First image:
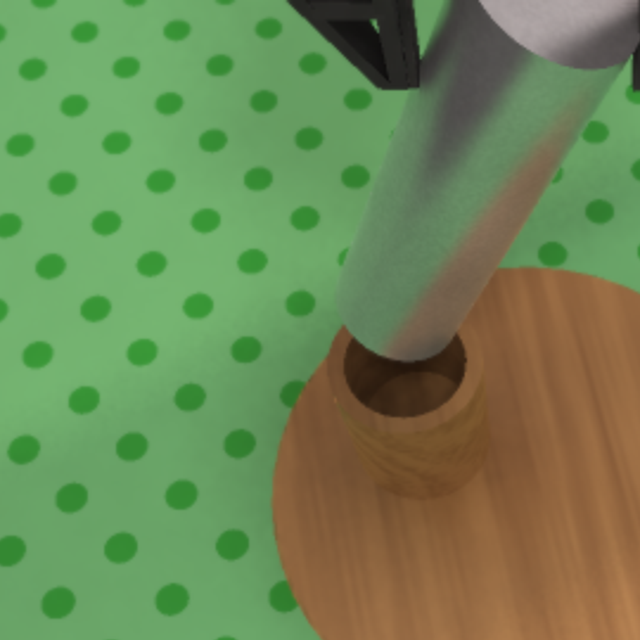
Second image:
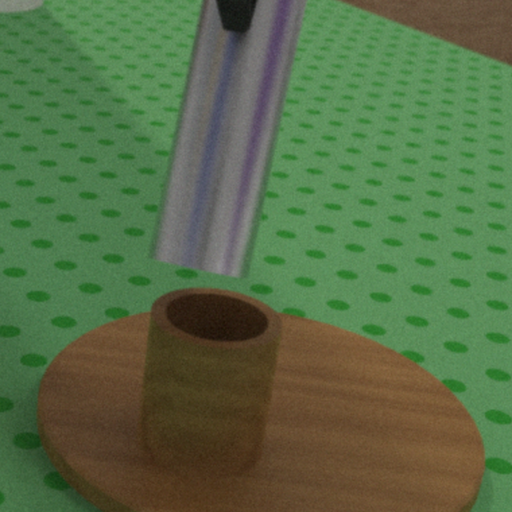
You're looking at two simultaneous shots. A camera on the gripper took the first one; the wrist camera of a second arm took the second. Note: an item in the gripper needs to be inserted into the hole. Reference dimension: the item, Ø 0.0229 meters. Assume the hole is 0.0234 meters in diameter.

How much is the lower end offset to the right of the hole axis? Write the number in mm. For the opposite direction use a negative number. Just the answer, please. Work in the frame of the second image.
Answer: -5.6
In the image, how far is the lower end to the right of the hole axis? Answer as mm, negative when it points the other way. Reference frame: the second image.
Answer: -5.6
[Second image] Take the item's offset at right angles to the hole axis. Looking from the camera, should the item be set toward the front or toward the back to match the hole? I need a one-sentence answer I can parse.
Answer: It should be set toward the front.
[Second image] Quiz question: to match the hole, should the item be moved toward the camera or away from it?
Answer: Toward it
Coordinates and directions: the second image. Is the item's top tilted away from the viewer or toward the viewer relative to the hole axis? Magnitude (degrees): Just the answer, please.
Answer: 22.2° away
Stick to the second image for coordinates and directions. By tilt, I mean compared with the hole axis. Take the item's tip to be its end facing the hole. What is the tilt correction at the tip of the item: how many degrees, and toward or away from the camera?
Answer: 22.2° away from the camera
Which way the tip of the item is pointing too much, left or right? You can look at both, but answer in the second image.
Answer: It points too much to the left.
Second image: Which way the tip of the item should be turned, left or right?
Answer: It should be turned to the right.
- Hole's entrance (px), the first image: (405, 362)
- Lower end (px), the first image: (398, 304)
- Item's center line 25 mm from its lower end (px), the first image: (439, 222)
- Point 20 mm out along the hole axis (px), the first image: (390, 302)
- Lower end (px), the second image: (197, 267)
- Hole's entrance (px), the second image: (216, 316)
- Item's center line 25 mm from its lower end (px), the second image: (221, 157)
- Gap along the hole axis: 10.9 mm
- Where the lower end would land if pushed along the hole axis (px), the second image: (192, 311)
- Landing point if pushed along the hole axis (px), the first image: (405, 336)
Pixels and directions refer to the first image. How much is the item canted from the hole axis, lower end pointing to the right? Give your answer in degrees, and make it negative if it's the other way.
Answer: -21.9
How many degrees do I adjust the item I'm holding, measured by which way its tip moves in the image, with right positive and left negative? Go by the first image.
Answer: 21.9°
